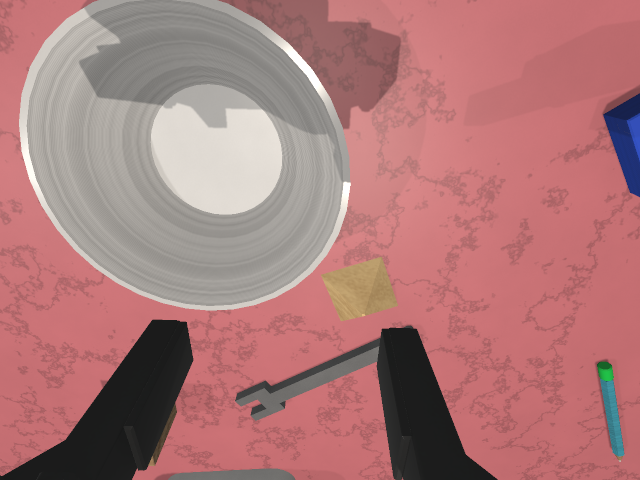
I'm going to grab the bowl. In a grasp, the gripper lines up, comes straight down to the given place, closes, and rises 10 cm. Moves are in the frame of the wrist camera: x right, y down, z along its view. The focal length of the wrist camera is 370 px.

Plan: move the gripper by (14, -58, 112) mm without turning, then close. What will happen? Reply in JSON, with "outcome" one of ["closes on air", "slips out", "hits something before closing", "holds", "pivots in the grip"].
{"outcome": "pivots in the grip"}
